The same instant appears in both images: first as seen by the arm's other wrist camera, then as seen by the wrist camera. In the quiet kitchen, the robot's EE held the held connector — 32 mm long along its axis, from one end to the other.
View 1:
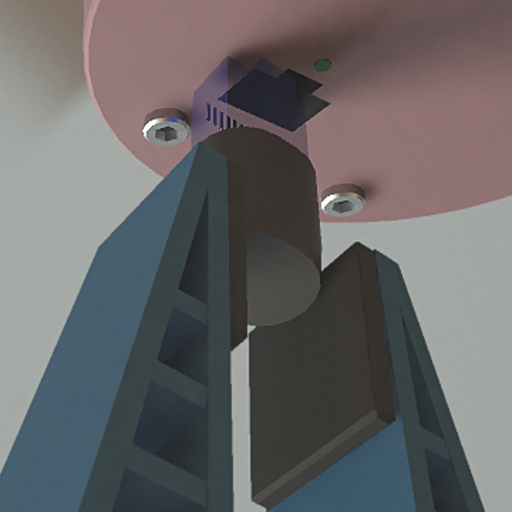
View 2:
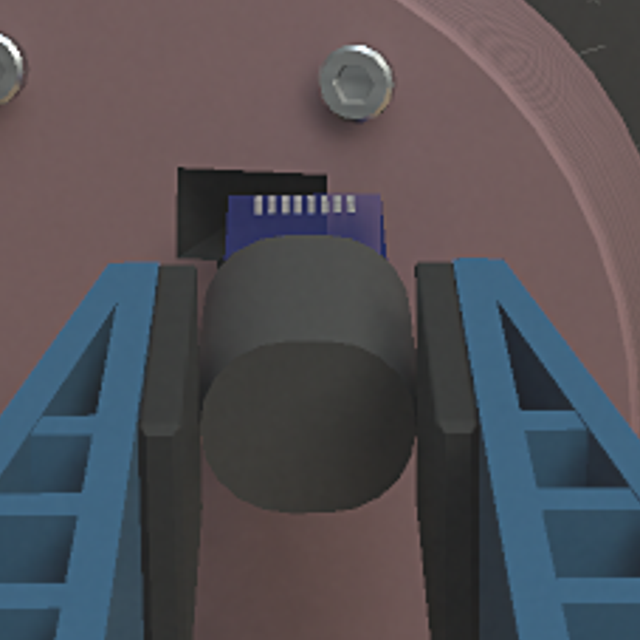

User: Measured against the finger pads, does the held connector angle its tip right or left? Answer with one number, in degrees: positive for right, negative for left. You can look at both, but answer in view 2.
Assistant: 0

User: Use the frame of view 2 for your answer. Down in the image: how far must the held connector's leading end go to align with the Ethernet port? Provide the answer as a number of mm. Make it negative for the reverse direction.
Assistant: -0.8

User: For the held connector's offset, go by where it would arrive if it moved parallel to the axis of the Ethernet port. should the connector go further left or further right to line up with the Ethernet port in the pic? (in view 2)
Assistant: further left

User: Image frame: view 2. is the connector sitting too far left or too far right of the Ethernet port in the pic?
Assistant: too far right

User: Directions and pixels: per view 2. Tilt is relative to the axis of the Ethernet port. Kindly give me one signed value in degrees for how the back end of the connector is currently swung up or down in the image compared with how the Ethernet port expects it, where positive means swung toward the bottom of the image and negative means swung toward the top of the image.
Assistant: +12°

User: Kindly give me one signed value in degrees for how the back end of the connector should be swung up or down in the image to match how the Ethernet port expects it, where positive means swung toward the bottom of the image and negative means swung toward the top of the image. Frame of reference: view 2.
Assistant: -12°
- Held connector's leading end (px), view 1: (248, 97)
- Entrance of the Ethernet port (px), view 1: (274, 101)
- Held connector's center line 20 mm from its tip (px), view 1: (250, 203)
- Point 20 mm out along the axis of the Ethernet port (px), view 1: (285, 240)
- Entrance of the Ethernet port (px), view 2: (251, 216)
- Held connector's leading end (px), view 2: (305, 234)
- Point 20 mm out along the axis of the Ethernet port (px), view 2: (181, 263)
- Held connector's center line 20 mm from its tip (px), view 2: (306, 346)
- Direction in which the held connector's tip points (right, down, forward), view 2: [0.01, -0.19, 0.98]
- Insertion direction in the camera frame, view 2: [0.24, 0.02, 0.97]
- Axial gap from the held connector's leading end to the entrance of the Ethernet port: 2.0 mm
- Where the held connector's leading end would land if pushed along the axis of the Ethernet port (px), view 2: (311, 229)
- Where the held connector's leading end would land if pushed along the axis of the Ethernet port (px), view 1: (247, 84)

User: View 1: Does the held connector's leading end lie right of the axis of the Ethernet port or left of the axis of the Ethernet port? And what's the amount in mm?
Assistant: Left, 3.0 mm

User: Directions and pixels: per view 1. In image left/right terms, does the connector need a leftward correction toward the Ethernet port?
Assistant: No
